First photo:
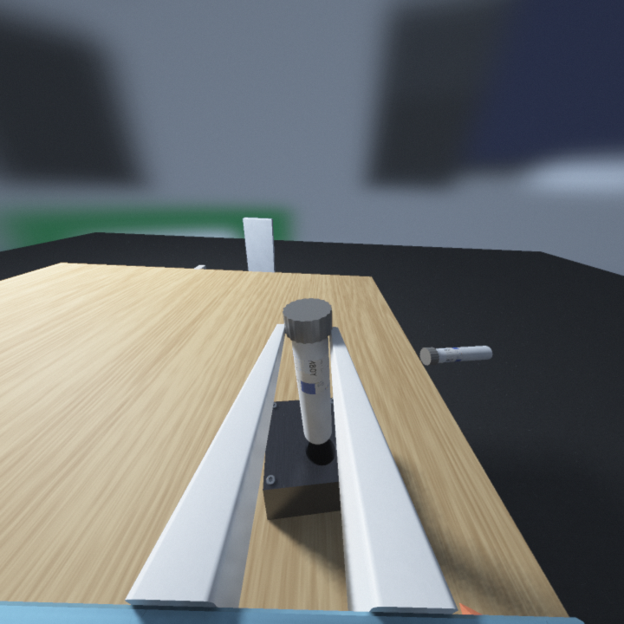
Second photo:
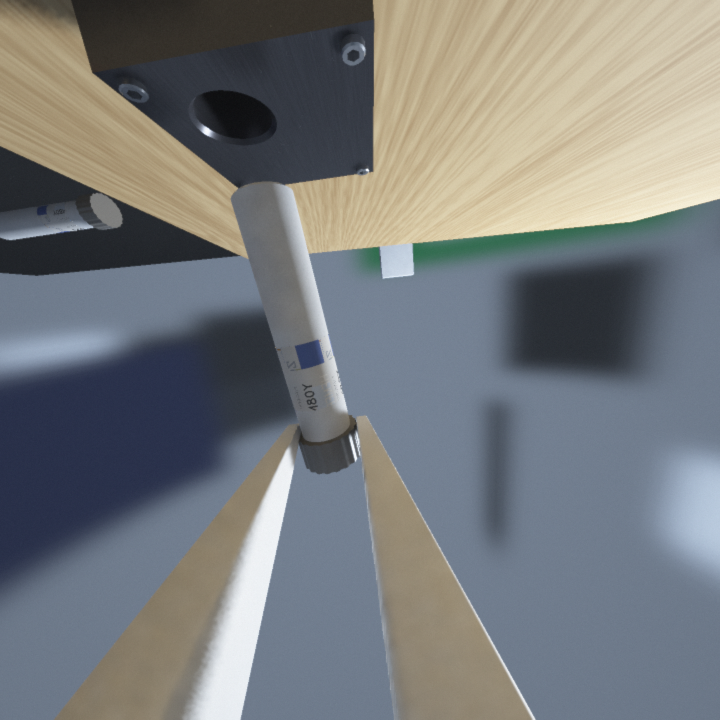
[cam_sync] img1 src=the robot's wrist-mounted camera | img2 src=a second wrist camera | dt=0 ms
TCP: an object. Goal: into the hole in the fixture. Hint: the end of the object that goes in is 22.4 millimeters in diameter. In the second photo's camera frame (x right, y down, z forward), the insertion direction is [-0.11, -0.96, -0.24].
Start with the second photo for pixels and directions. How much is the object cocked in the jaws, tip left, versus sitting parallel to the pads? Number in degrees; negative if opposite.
7
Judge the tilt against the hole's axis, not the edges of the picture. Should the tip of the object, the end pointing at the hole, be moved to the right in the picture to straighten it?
Yes
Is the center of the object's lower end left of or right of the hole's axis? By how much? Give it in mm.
right, 4.4 mm
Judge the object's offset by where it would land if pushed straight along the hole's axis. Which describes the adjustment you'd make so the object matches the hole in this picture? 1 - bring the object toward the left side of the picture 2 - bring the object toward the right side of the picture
1
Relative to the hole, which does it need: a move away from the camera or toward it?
toward
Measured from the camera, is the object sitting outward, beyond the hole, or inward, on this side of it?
Outward
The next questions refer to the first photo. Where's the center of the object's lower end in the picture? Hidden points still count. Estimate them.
[317, 430]
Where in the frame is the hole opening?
[321, 449]
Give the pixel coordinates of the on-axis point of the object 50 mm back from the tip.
[314, 386]
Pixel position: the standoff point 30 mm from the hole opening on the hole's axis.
[323, 427]
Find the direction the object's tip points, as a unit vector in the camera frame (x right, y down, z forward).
[0.07, 0.87, 0.48]
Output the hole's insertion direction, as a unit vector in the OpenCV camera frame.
[-0.04, 0.87, 0.49]
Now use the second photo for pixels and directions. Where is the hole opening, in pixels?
[235, 121]
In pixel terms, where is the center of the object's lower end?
[262, 194]
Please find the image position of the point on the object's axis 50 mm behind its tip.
[298, 327]
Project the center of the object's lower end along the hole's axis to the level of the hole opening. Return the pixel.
[249, 125]
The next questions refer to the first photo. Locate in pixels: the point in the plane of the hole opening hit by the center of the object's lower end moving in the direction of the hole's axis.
[316, 446]
